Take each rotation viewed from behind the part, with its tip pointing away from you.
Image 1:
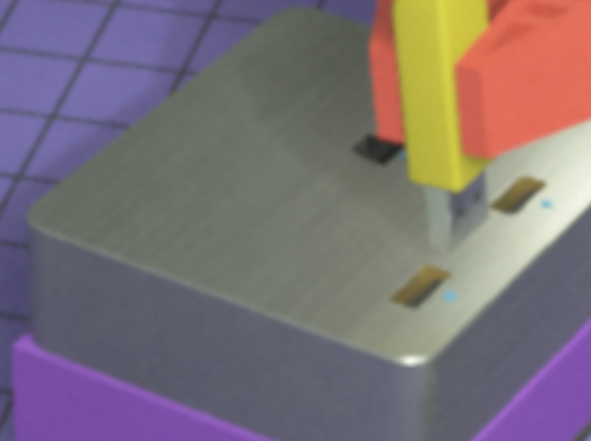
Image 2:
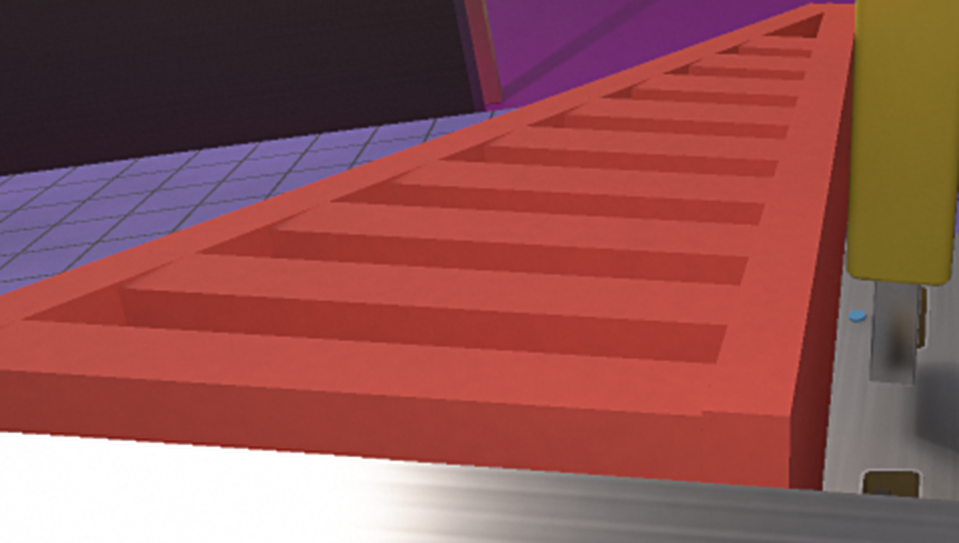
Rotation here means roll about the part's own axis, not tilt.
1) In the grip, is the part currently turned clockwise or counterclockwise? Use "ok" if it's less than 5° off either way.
ok
